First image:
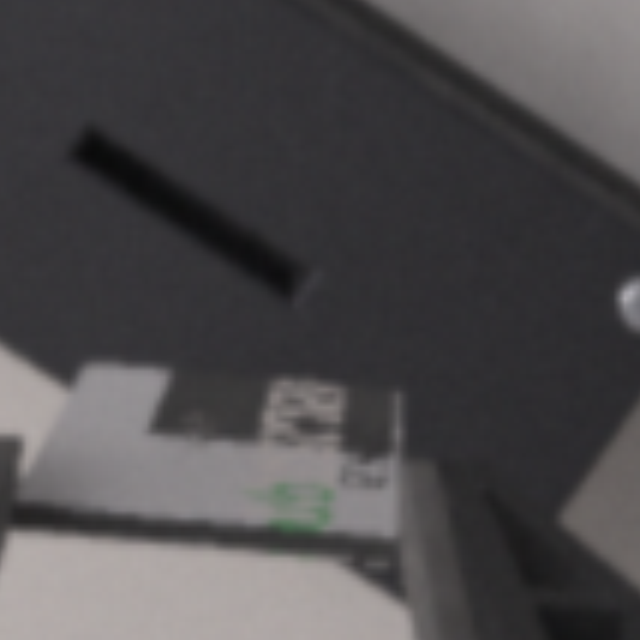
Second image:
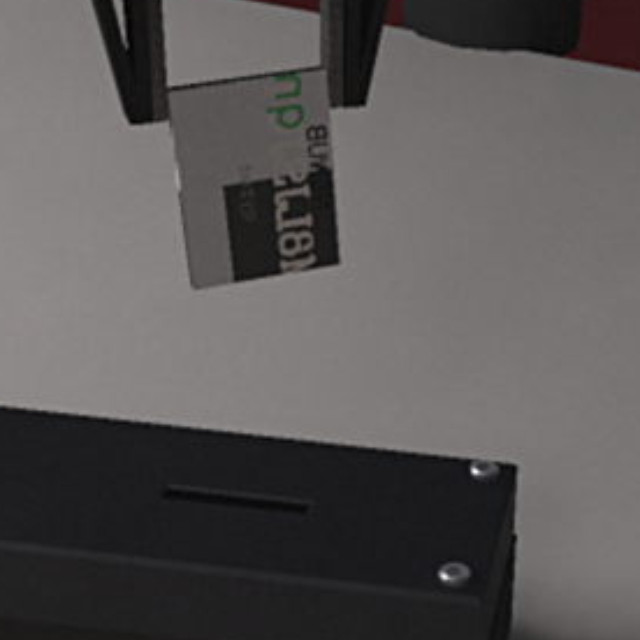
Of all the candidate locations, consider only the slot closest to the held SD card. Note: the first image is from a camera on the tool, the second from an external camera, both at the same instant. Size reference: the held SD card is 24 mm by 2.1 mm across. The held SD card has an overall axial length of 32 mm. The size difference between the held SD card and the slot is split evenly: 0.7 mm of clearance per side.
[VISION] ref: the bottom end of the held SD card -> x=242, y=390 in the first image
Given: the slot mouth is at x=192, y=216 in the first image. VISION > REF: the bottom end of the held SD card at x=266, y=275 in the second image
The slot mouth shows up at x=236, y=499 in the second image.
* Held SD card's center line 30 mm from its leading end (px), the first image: x=205, y=522
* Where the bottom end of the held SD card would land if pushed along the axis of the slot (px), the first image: x=253, y=255
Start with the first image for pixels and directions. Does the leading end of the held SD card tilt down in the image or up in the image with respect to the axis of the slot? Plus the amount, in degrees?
Down, 1°
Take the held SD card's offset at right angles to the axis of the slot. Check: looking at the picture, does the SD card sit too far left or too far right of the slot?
Too far right
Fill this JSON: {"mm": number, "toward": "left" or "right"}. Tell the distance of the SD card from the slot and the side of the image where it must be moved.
{"mm": 5.7, "toward": "left"}
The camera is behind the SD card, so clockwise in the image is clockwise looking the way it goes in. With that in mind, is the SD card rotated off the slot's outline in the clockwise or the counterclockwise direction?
It's rotated off in the counterclockwise direction.
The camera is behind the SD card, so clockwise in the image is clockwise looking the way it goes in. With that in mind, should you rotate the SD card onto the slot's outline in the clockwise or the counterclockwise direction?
Rotate it in the clockwise direction.
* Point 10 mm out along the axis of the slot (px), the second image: x=233, y=449
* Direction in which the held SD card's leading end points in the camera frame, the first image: [0.01, -0.11, 0.99]
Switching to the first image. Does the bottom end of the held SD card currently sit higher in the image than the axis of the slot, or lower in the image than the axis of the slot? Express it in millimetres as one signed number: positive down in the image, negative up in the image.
3.8
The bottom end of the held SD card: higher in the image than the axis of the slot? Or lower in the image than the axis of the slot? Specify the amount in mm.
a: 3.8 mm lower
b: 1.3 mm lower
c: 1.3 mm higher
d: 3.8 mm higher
a
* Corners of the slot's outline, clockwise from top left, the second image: x=168, y=485, x=310, y=502, x=305, y=512, x=162, y=496
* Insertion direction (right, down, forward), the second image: [-0.05, 0.81, 0.58]
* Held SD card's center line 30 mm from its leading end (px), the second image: x=247, y=91
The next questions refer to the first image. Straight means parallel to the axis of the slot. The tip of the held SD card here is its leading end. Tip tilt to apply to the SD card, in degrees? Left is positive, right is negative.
+3°
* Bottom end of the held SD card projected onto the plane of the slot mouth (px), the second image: x=275, y=503
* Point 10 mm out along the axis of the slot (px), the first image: x=187, y=240
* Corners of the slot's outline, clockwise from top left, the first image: x=91, y=127, x=313, y=273, x=293, y=303, x=71, y=157
